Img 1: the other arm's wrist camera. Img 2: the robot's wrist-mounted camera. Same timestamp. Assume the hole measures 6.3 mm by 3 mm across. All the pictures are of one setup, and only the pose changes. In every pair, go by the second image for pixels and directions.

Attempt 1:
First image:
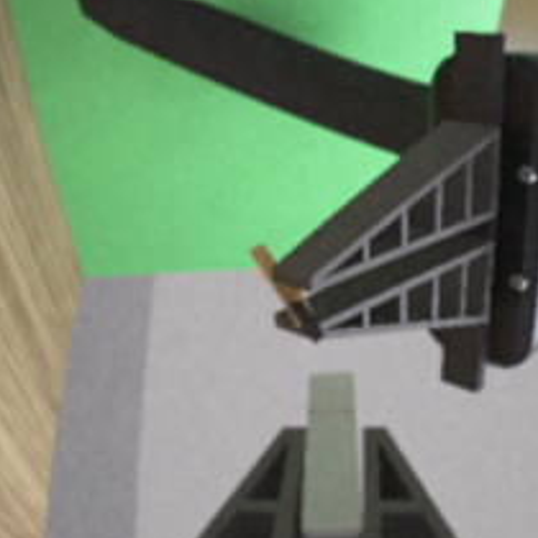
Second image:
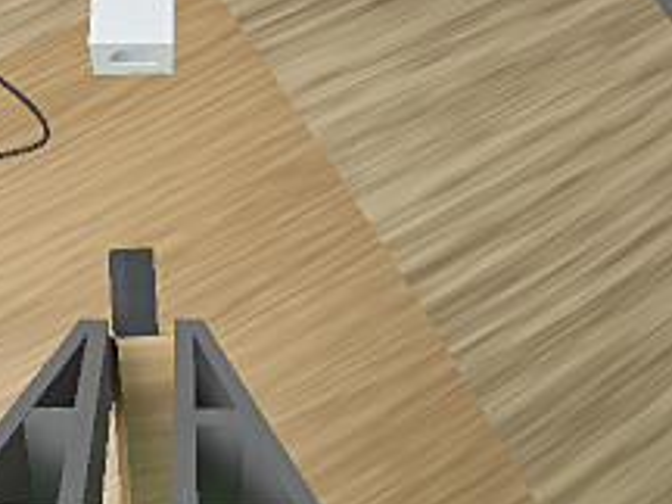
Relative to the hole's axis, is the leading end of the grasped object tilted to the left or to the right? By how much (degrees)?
left, 5°
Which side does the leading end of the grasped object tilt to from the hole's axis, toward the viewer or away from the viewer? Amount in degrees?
toward, 20°
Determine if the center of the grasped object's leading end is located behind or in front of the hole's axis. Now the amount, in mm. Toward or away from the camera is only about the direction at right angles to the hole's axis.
behind, 3 mm
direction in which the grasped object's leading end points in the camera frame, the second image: [-0.06, -1.00, 0.05]

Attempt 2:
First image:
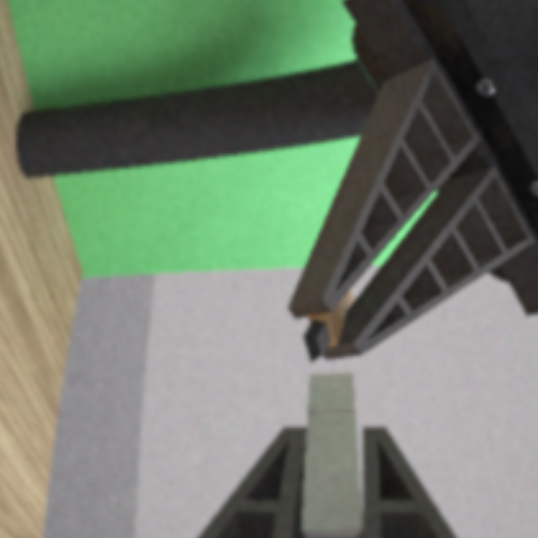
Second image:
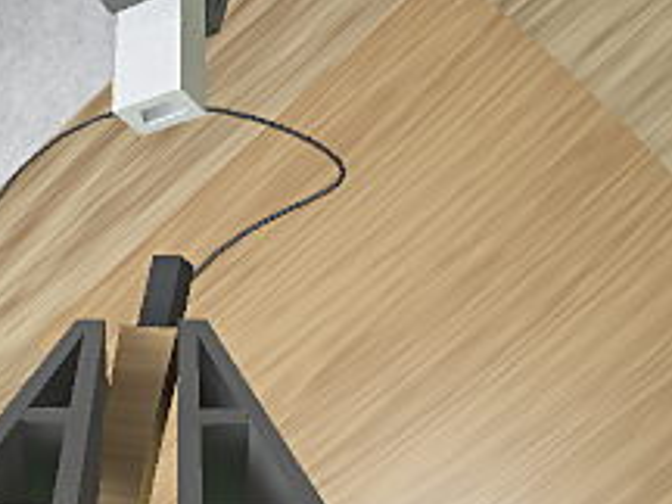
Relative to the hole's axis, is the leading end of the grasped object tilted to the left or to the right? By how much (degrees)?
right, 11°
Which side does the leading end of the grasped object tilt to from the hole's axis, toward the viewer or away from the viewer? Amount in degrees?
away, 4°
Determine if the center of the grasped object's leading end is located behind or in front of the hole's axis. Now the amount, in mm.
behind, 3 mm
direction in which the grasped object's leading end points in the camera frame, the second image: [0.19, -0.84, 0.50]

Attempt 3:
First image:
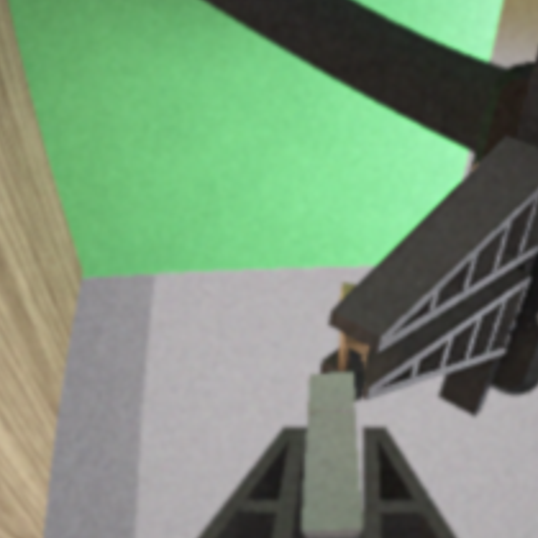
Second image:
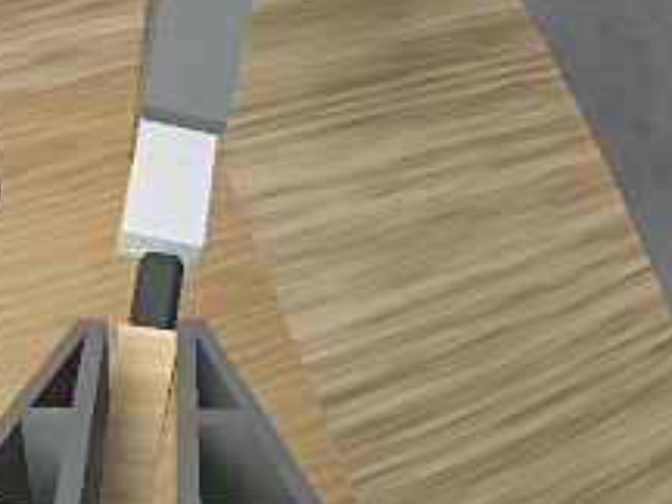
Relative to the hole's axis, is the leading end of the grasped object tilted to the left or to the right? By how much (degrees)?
0°
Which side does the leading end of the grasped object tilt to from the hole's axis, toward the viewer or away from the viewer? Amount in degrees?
0°
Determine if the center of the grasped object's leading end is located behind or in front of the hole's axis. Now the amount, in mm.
in front, 4 mm
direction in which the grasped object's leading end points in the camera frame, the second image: [0.13, -0.88, 0.46]

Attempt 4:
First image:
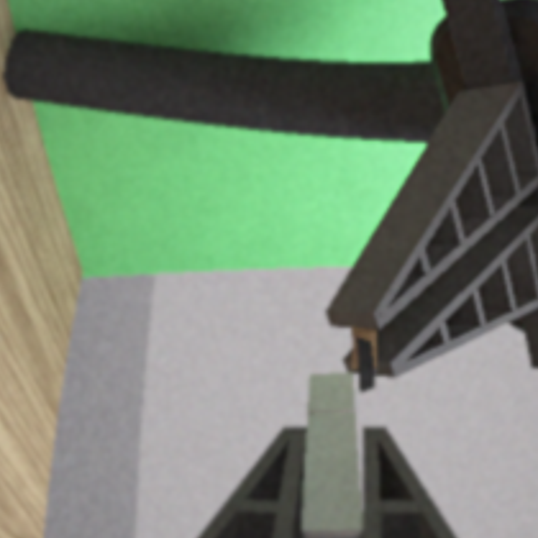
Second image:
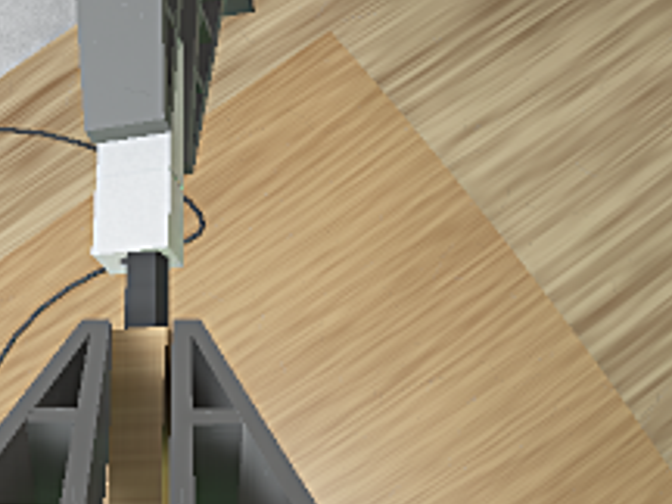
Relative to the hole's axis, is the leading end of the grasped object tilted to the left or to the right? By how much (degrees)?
0°
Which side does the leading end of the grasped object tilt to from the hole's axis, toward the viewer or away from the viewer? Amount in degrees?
0°
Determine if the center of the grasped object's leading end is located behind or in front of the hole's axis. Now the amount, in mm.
in front, 7 mm
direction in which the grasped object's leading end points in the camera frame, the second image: [0.00, -0.90, 0.44]

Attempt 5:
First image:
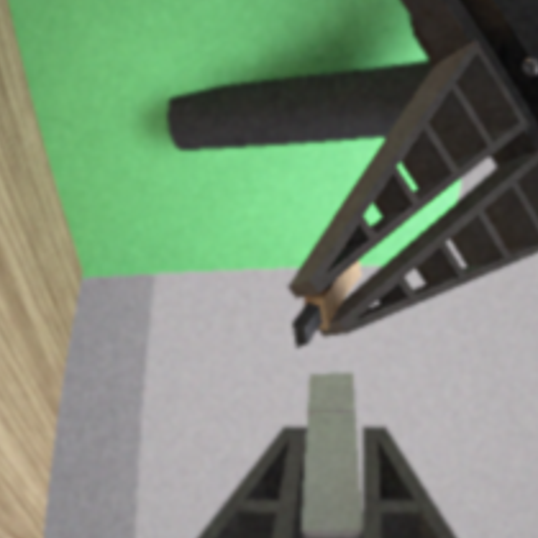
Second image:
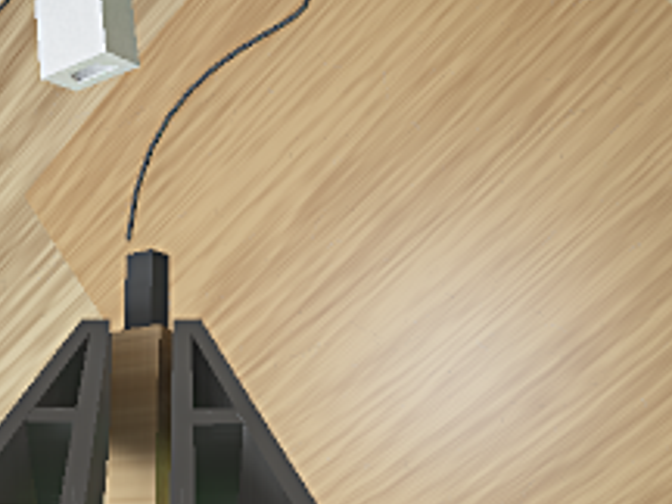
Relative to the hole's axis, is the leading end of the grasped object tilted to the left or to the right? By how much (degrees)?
right, 8°
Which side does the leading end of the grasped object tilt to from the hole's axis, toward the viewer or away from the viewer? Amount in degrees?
away, 14°
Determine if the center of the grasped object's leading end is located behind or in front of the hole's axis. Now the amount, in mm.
behind, 5 mm
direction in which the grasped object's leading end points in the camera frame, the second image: [0.00, -0.90, 0.44]

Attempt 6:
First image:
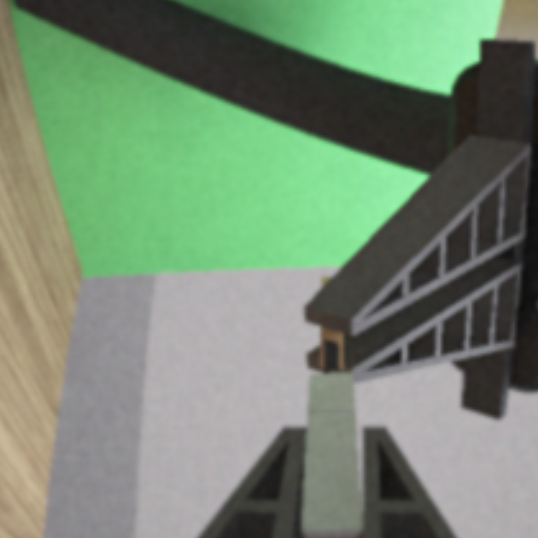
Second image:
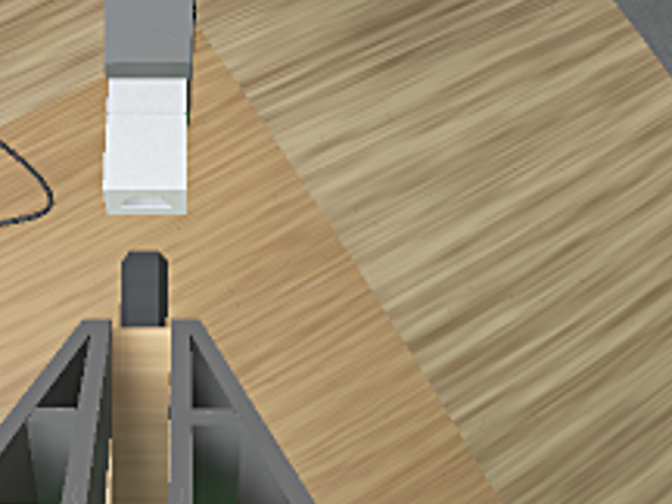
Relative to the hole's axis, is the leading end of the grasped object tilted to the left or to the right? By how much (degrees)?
0°
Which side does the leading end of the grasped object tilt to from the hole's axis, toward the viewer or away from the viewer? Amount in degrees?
0°
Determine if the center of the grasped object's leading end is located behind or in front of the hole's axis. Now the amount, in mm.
0 mm
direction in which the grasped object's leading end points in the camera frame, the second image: [0.00, -0.90, 0.44]
